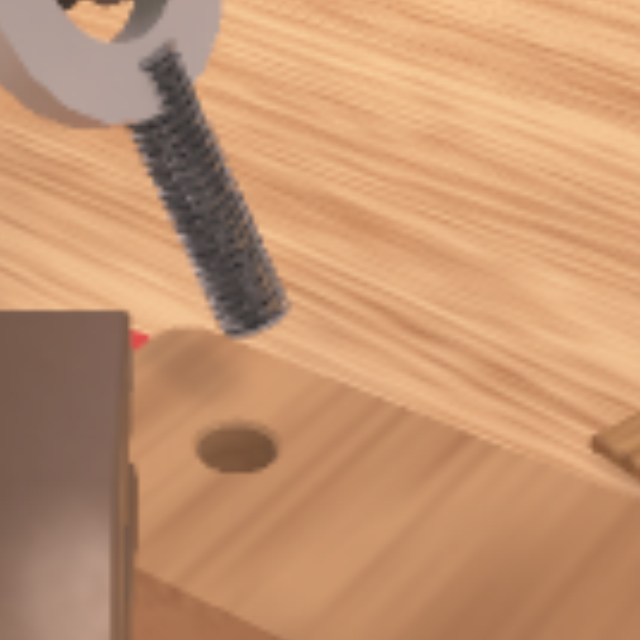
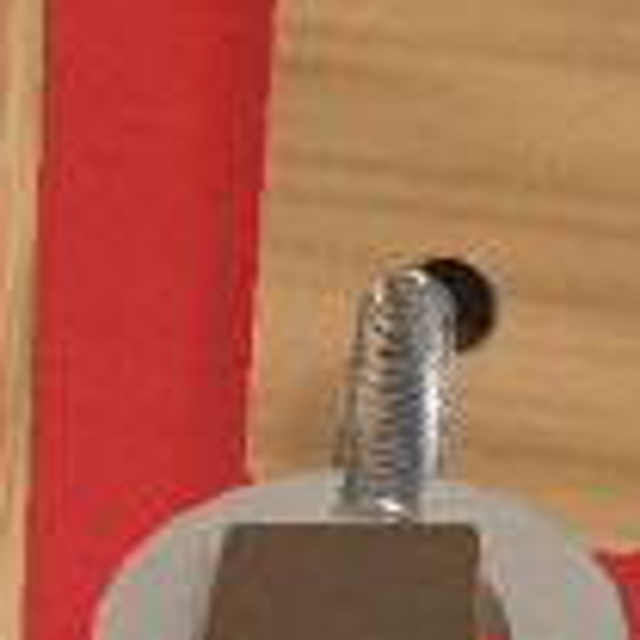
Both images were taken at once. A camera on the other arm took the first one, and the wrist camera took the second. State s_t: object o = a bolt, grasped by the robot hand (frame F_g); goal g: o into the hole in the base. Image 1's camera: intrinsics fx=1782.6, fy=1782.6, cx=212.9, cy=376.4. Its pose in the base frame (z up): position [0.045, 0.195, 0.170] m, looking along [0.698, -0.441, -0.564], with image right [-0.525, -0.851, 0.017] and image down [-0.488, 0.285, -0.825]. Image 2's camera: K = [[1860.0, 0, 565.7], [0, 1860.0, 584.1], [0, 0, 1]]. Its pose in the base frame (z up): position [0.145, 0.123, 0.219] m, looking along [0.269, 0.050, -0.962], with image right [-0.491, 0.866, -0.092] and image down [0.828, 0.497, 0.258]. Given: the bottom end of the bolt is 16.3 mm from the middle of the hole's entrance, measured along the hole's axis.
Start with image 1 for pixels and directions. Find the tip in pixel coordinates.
(256, 319)

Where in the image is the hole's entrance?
(236, 445)

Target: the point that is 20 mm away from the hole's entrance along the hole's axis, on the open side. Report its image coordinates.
(241, 287)

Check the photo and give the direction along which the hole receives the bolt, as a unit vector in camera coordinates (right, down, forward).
[-0.02, 0.83, 0.56]

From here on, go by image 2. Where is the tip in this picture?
(407, 311)

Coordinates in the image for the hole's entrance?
(446, 308)

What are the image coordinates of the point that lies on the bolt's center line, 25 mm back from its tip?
(383, 500)

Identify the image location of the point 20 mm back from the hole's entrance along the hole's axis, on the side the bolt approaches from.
(407, 337)

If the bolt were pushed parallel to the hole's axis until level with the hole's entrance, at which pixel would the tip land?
(439, 290)

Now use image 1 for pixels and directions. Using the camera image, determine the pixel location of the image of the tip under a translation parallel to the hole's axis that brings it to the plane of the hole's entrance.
(252, 447)

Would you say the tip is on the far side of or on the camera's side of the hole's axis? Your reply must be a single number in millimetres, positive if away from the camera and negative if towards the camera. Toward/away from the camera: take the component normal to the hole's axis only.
-0.2

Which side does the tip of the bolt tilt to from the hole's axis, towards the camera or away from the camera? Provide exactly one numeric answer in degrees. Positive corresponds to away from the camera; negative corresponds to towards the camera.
-7

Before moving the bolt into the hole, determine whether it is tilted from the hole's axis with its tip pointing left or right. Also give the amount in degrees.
Right, 24°

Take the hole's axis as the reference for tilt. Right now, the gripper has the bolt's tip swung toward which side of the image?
Right

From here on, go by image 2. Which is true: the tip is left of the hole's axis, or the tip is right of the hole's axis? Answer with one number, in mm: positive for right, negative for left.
-0.6

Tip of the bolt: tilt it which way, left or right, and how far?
5° to the right

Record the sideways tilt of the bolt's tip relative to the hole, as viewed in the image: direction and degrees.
Left, 5°
